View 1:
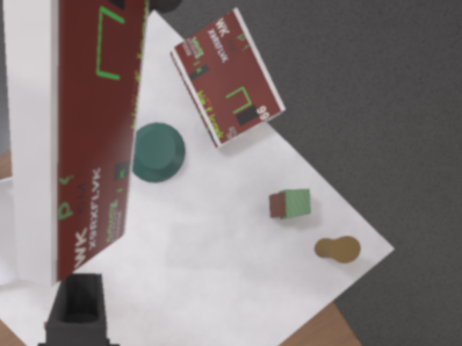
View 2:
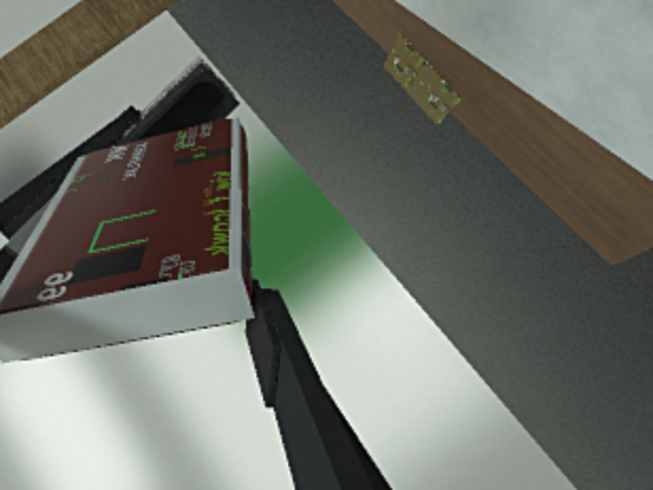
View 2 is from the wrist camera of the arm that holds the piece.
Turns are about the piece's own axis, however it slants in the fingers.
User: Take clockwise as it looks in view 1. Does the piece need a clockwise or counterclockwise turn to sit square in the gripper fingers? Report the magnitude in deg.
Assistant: clockwise, 20 degrees

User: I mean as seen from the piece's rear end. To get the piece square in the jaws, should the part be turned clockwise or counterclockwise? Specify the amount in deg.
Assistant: clockwise, 20 degrees

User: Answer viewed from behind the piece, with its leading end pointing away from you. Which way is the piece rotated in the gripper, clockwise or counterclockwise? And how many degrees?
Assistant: counterclockwise, 20 degrees

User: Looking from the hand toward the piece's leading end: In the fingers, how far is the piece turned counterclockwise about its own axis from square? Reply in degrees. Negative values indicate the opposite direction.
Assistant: 20

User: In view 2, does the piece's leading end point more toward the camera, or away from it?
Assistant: away
